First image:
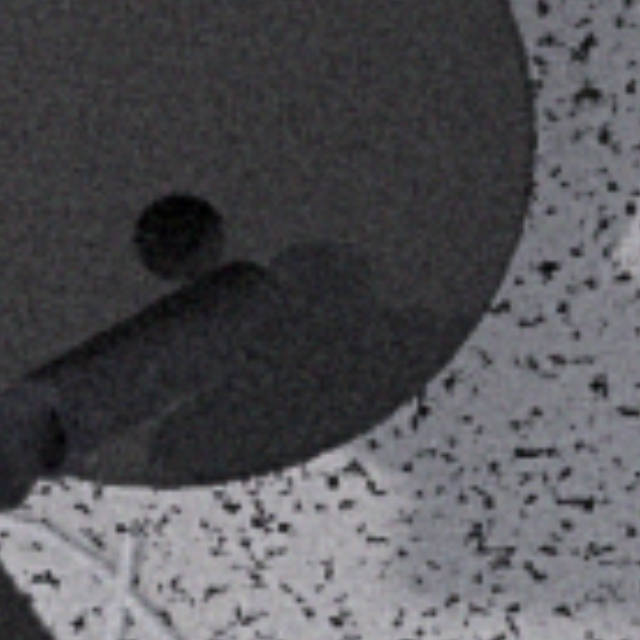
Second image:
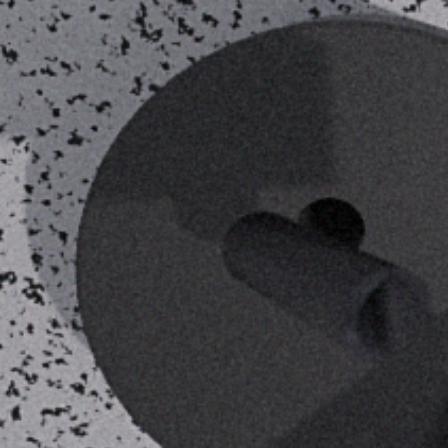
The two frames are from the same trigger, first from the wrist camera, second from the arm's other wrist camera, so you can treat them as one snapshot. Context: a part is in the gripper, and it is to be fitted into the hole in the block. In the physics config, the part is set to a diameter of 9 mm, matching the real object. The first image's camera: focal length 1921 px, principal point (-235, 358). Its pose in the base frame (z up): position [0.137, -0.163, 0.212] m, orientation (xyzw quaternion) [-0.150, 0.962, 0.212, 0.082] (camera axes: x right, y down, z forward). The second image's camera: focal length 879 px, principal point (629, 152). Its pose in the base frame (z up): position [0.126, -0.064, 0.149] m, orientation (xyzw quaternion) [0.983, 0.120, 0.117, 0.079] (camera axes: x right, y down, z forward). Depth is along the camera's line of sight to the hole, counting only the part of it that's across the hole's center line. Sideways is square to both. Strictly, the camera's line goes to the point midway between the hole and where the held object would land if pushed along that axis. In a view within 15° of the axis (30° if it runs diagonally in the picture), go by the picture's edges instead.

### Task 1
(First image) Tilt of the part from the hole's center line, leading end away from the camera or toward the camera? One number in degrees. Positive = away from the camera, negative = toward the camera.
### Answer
0
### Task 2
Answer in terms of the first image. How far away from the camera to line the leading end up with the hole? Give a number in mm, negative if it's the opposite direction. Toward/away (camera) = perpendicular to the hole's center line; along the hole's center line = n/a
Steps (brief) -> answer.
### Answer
The first image: leading end at (250, 302), hole at (179, 238)
The second image: leading end at (258, 246), hole at (329, 230)
Let g be the gap along the axis, d the offset away from the first image's camera, and s the offset to the right in the first image
s ≈ 6.9 mm
In the first image it looks 5.5 mm out along the axis: 0.33 g + 0.94 d - 0.05 s = 5.5
In the second image it looks 4.7 mm out along the axis: 0.29 g - 0.84 d + 0.46 s = 4.7
Solving: g = 11.5 mm, d = 2.2 mm
=> -2.2
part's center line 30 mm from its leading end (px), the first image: (69, 411)
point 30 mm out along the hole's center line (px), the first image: (170, 353)
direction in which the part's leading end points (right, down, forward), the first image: [0.67, -0.32, 0.67]
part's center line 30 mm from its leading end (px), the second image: (367, 304)
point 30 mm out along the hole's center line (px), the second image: (296, 308)
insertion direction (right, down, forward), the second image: [-0.21, -0.18, 0.96]
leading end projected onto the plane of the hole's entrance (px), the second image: (275, 221)
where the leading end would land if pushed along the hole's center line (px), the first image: (249, 259)
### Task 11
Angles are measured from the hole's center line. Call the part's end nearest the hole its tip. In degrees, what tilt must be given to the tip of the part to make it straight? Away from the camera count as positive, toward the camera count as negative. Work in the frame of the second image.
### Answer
-18°
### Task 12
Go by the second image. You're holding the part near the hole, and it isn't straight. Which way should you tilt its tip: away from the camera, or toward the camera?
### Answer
toward
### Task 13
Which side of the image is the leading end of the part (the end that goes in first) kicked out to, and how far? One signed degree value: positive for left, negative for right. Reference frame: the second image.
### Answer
24°
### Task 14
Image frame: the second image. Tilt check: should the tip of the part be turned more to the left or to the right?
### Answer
right
